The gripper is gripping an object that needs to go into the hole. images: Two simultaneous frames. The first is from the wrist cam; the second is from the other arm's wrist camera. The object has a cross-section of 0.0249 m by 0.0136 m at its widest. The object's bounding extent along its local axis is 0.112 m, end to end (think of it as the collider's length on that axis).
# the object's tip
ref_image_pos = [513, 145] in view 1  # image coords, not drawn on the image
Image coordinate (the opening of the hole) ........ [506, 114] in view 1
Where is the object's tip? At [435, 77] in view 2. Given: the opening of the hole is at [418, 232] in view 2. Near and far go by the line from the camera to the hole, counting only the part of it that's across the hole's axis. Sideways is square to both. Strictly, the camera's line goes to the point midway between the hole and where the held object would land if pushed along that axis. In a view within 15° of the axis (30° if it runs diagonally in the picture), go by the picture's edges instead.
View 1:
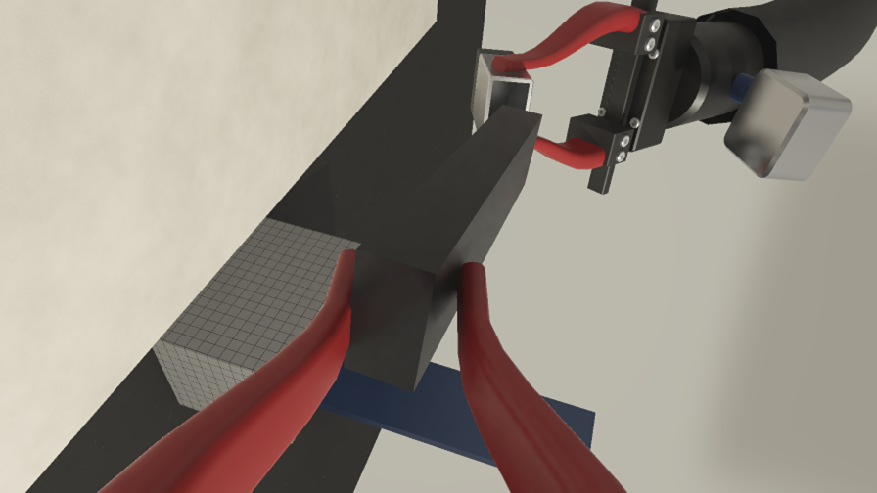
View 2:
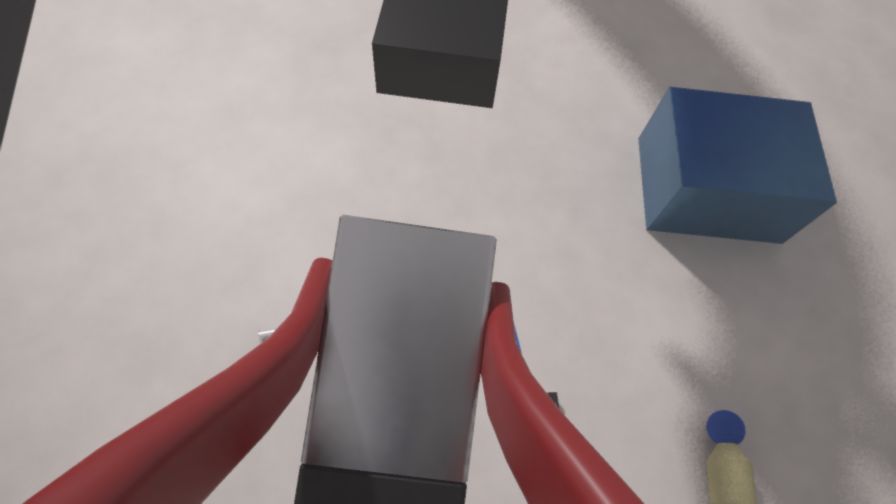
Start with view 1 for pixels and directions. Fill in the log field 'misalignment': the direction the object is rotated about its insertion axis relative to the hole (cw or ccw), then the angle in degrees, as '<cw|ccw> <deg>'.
cw 4
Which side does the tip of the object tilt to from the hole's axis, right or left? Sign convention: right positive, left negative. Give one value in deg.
16
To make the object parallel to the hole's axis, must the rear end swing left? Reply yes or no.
no
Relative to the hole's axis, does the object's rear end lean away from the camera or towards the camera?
towards
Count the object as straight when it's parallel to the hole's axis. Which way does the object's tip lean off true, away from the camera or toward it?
Away
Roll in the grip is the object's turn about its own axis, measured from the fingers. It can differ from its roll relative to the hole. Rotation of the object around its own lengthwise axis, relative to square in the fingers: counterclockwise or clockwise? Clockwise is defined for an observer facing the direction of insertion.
clockwise
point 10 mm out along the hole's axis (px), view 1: [510, 123]
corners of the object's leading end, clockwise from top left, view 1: [502, 104], [542, 114], [524, 184], [487, 174]
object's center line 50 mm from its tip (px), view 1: [477, 196]
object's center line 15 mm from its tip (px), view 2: [445, 25]
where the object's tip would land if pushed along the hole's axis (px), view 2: [413, 233]
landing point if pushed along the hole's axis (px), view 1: [502, 117]
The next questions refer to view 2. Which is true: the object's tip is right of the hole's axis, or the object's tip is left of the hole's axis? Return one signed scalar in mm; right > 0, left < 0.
-0.9
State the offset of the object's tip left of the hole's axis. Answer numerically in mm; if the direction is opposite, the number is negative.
0.9
